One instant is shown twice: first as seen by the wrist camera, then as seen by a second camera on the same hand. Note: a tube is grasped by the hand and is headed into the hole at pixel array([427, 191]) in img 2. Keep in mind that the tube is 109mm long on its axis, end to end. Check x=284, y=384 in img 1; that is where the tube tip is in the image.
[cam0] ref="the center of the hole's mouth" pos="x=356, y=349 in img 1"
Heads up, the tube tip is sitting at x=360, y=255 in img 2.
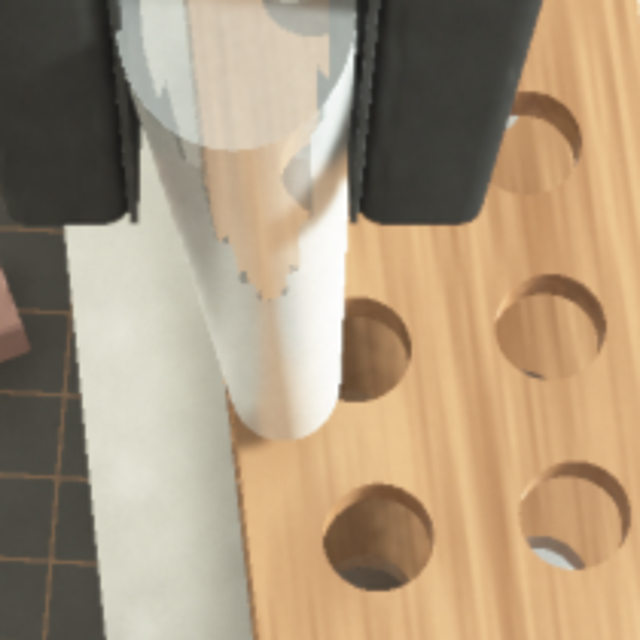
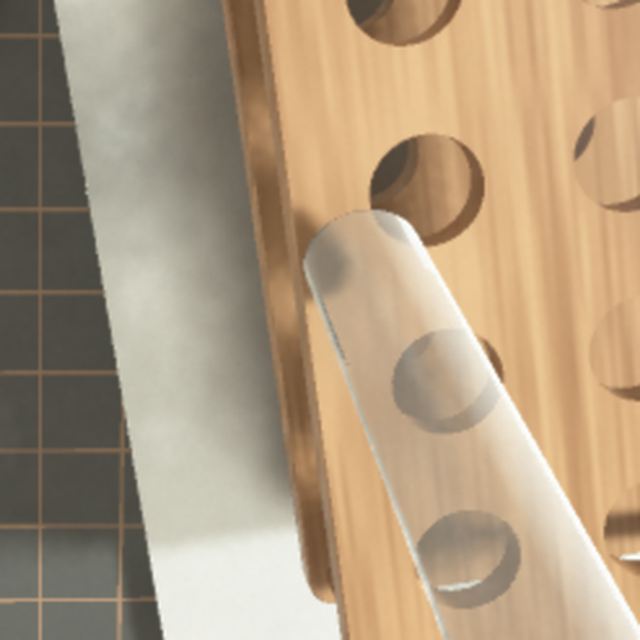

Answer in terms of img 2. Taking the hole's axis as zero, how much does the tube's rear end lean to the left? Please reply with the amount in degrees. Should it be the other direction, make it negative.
1

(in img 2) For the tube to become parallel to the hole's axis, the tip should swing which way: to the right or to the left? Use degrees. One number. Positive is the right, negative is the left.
-1

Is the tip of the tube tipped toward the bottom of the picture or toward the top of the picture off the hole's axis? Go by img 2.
up

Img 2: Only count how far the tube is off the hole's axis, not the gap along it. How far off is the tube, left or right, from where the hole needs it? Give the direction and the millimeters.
9.9 mm left

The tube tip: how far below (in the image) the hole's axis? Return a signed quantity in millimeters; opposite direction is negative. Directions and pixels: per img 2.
8.0

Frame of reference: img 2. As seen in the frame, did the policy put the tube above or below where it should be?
Below
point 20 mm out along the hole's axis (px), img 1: x=364, y=267
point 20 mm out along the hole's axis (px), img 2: x=483, y=225
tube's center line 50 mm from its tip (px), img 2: x=486, y=524
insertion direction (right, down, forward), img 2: [-0.01, -0.21, 0.98]
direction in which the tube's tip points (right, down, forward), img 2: [0.00, -0.47, 0.88]
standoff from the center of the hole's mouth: 4.2 mm
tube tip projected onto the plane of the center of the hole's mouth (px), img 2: x=351, y=247
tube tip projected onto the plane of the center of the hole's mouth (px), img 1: x=284, y=399

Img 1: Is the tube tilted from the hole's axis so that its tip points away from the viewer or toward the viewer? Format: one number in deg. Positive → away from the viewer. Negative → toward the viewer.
16

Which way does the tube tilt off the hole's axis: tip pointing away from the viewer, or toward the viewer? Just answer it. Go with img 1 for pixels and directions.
away
